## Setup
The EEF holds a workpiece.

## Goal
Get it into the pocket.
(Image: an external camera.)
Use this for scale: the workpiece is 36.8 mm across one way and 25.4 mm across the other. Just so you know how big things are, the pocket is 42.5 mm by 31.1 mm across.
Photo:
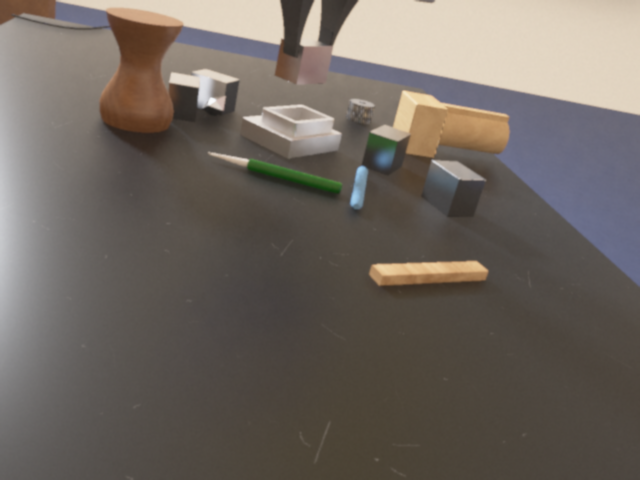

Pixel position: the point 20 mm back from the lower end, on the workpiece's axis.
(305, 55)
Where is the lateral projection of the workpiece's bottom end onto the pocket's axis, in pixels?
(305, 80)
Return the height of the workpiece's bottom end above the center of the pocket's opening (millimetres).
28.9
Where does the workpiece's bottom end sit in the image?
(300, 79)
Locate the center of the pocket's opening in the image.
(299, 113)
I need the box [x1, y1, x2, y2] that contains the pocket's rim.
[269, 106, 328, 121]
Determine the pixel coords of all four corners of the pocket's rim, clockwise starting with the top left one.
(269, 109), (302, 106), (328, 117), (295, 121)
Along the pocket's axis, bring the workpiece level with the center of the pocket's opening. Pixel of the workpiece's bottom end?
(293, 113)
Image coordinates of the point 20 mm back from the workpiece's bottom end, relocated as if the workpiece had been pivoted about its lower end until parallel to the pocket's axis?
(305, 55)
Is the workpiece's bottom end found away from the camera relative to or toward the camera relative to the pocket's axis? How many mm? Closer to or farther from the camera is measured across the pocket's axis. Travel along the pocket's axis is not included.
Can't tell exactly from this view: probably between 11.0 mm toward and 4.0 mm away. A closer look or another angle would help.
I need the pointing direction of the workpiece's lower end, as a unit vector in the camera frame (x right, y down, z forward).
[-0.21, 0.88, 0.42]
